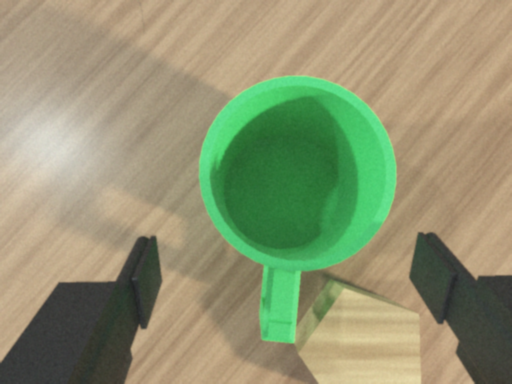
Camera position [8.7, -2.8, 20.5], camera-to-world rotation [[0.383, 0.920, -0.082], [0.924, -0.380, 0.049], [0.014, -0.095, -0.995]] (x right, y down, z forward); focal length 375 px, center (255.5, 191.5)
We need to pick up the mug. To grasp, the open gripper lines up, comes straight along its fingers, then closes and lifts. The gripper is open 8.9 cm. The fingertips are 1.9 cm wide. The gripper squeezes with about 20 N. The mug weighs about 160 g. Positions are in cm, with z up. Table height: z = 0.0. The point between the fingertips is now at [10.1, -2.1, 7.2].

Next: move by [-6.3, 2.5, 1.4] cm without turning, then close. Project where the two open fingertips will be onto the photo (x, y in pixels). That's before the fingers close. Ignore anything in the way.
[151, 54] and [419, 52]

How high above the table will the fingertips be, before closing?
8.6 cm

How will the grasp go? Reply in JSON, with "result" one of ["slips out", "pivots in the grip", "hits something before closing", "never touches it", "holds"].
{"result": "never touches it"}

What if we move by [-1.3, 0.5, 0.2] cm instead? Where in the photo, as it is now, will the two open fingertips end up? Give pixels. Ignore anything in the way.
[160, 218] and [413, 214]
